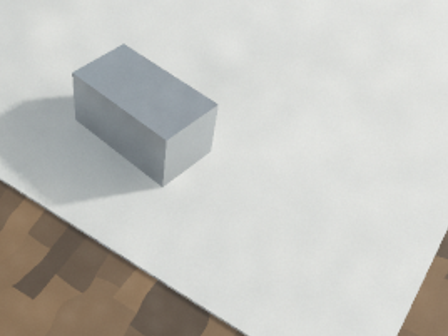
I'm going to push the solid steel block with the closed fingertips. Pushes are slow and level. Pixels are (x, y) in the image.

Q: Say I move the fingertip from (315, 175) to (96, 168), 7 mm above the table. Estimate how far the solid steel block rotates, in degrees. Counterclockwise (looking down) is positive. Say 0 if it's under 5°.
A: -40

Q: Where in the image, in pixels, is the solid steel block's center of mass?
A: (142, 112)

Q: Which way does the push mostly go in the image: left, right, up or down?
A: left
